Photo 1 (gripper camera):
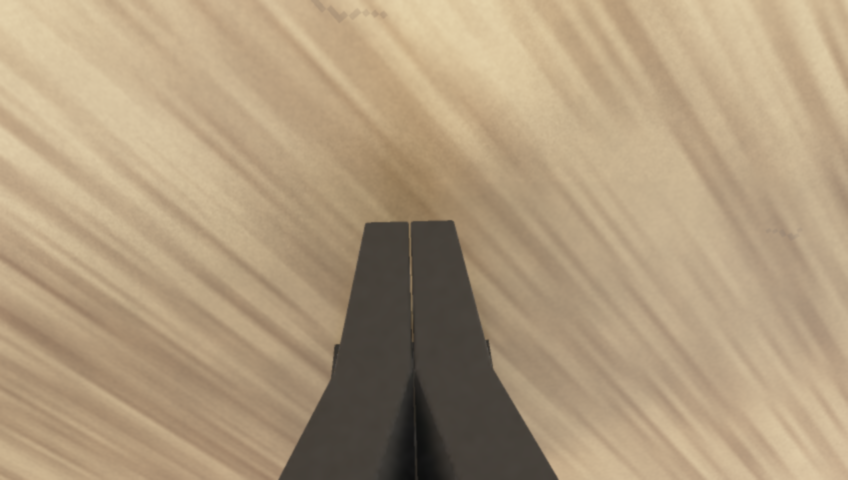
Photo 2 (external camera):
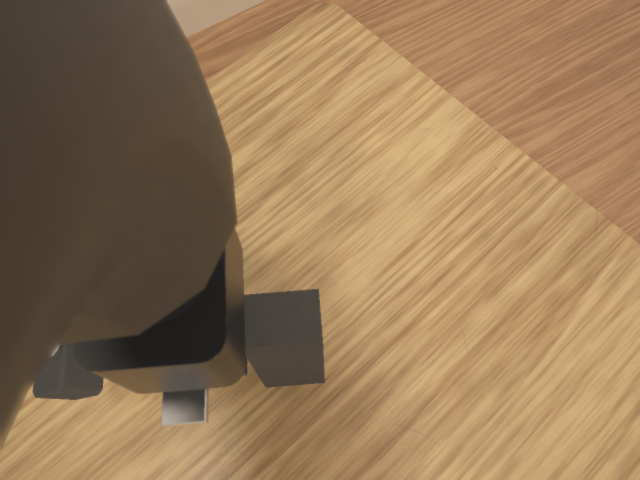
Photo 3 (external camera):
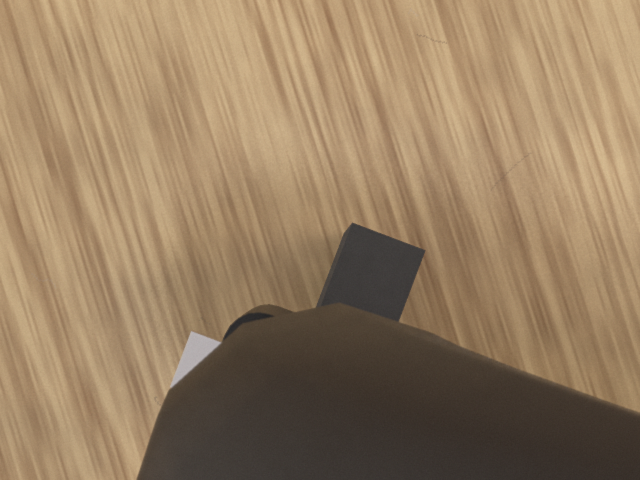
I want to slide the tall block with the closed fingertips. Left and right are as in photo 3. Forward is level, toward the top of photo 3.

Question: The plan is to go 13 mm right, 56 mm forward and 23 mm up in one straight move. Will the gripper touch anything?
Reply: Yes.
